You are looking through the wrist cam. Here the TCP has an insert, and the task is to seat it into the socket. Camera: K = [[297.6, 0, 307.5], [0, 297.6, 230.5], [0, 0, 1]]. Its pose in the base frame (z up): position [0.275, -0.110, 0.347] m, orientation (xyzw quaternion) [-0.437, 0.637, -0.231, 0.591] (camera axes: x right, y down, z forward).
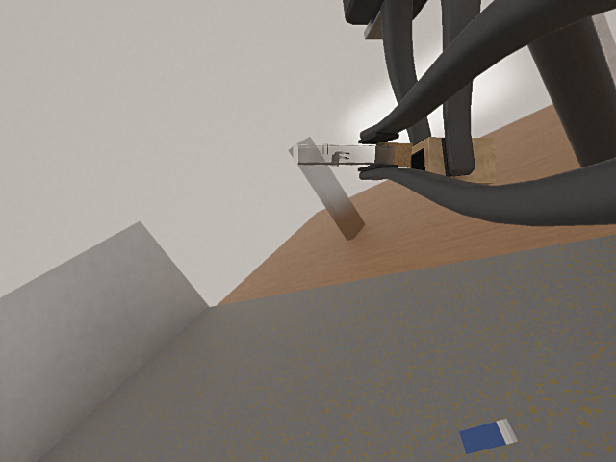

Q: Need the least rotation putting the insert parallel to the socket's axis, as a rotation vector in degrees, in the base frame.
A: [0, 0, 0]
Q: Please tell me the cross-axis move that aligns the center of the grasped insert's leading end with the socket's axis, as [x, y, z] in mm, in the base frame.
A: [0.1, 2.9, -4.2]
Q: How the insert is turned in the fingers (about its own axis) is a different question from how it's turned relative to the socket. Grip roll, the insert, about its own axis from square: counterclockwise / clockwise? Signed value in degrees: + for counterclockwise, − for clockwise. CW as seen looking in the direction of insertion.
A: -10.1
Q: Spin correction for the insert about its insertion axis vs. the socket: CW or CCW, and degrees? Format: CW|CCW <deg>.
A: CCW 17.8
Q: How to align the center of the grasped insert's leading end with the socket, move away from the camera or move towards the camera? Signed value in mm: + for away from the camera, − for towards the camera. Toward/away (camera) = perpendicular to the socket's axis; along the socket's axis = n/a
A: 0
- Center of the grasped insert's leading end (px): [406, 154]
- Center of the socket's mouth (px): [417, 165]
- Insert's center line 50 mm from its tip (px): [302, 154]
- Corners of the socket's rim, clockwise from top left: [410, 156], [423, 149], [424, 175], [411, 181]
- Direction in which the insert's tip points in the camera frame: [0.99, -0.03, 0.15]
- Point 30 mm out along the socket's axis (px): [357, 165]
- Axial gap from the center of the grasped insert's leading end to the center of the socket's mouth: 7 mm
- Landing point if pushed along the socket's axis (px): [418, 155]
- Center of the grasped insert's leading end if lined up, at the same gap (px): [404, 165]
